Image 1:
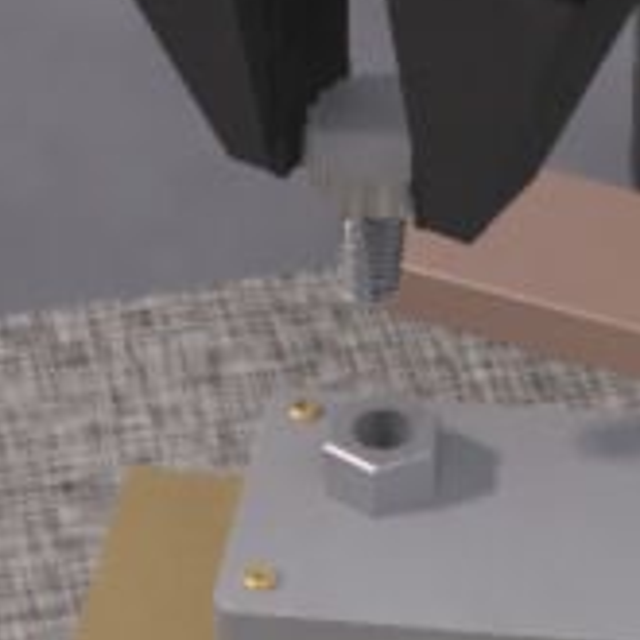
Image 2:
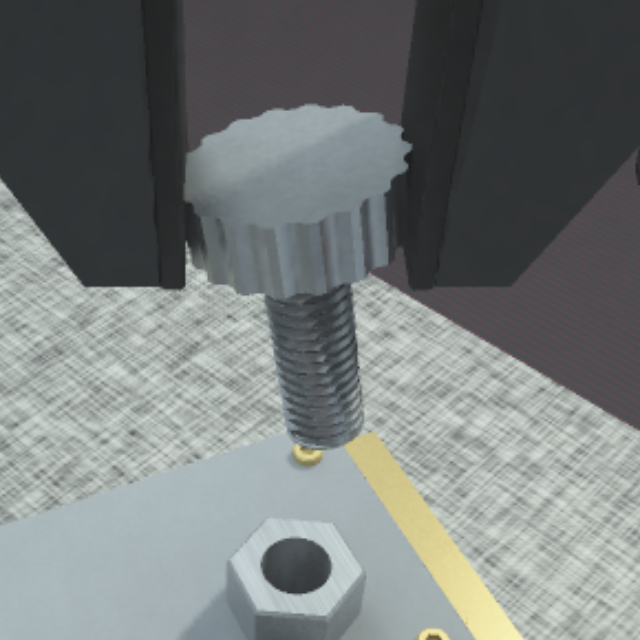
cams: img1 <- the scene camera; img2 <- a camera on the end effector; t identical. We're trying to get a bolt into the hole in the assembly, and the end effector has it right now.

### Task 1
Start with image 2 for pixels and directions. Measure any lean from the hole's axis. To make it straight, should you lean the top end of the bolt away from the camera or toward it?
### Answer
toward
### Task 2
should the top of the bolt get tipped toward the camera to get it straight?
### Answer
yes
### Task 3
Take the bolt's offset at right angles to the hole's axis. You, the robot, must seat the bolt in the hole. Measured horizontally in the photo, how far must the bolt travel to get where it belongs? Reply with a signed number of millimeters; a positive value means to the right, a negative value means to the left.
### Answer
-1.9 mm
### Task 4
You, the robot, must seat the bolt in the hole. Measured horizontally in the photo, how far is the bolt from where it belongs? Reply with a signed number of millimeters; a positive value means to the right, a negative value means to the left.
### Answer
+1.9 mm
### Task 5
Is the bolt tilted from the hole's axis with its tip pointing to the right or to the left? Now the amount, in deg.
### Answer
9° right
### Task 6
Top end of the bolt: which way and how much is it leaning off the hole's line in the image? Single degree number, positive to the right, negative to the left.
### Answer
-9°
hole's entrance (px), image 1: (383, 429)
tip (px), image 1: (367, 285)
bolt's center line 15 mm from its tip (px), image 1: (376, 202)
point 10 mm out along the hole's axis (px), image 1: (382, 368)
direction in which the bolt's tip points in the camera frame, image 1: [-0.14, 0.72, 0.68]
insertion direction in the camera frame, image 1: [-0.05, 0.82, 0.57]
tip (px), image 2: (325, 425)
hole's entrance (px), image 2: (296, 565)
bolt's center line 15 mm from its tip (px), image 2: (308, 298)
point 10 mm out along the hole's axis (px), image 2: (300, 510)
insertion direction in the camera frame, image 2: [0.00, 0.60, 0.80]
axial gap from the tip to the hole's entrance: 22.9 mm
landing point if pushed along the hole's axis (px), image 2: (312, 563)
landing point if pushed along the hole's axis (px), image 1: (370, 425)
